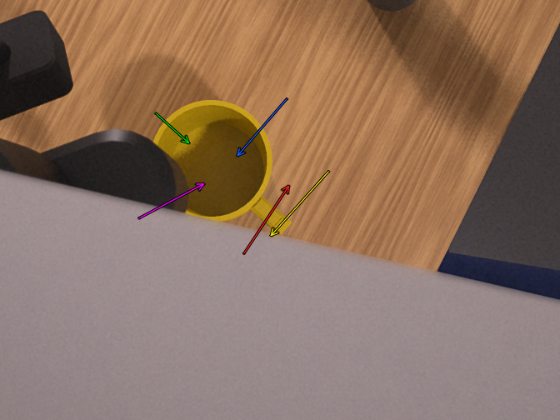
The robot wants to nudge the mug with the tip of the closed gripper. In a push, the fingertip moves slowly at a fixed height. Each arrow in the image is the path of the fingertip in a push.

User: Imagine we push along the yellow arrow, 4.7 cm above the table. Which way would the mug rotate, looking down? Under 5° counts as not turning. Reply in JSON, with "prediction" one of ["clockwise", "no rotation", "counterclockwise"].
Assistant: {"prediction": "clockwise"}
